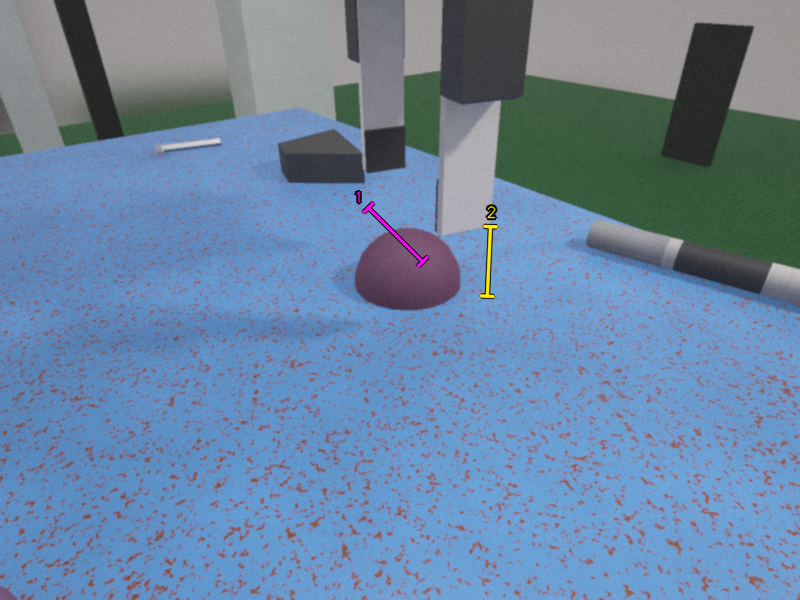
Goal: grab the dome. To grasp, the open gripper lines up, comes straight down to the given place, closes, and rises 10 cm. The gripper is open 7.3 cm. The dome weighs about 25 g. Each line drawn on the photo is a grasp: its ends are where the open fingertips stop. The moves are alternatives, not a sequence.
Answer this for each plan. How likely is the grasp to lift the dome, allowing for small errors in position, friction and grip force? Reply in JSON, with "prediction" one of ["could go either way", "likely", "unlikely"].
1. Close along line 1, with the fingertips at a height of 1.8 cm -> {"prediction": "unlikely"}
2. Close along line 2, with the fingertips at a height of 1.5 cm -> {"prediction": "unlikely"}
